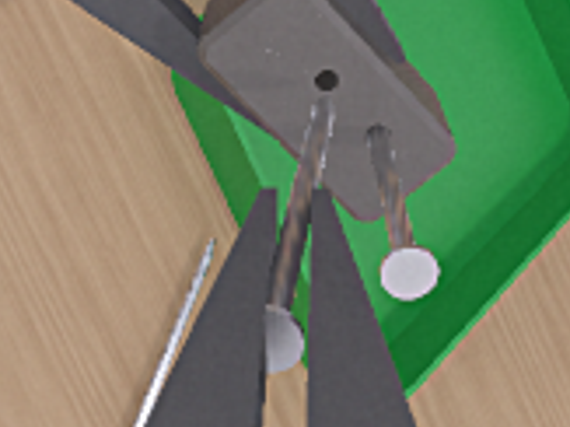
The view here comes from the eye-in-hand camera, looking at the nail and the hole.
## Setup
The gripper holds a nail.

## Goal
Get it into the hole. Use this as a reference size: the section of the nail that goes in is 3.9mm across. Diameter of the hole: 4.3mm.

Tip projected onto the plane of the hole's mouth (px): (326, 83)
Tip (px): (327, 94)
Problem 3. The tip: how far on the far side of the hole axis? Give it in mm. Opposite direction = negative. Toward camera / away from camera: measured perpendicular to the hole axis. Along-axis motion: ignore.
0.4
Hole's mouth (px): (326, 81)
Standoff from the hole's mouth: 4.5 mm
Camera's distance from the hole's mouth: 17.8 cm
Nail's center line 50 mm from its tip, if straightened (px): (351, 270)
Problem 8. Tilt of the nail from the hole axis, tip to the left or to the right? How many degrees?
Right, 10.2 degrees
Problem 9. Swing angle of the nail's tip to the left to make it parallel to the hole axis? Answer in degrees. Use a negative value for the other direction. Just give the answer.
10.2
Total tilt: 10.2 degrees
